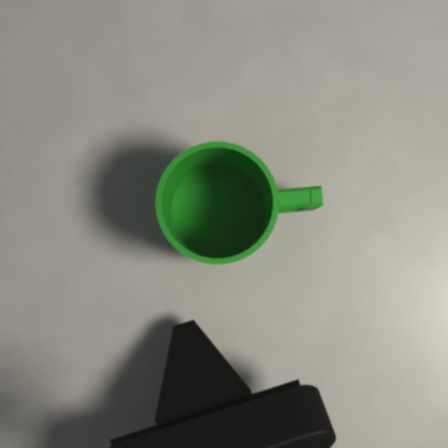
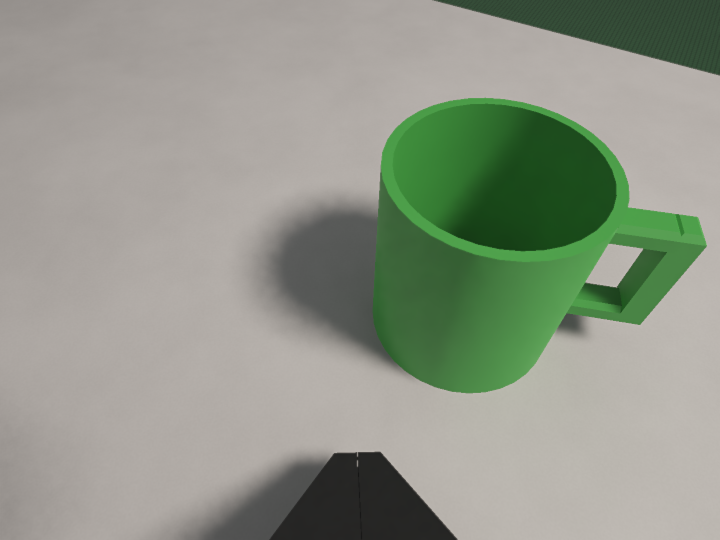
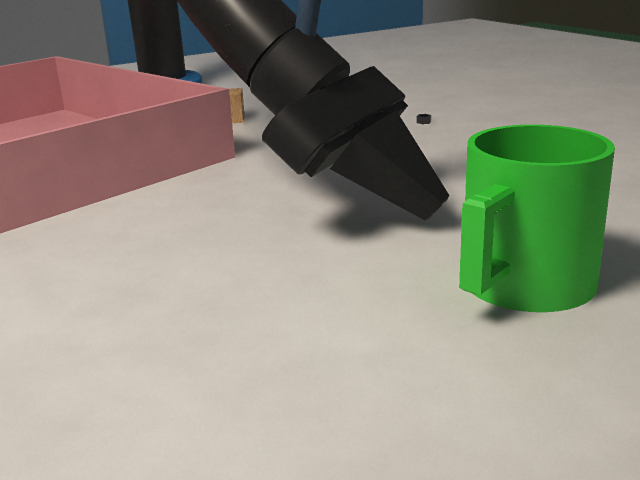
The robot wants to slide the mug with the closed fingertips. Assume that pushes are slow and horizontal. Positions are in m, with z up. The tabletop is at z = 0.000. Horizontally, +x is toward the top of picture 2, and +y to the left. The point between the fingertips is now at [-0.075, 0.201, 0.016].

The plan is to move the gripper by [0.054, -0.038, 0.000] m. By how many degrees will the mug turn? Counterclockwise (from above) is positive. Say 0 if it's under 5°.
0

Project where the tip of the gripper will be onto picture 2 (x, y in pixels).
[459, 325]

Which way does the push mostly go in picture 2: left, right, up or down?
up

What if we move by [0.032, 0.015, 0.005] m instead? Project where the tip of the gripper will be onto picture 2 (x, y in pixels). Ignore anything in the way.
[313, 372]

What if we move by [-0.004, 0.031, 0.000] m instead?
[254, 489]
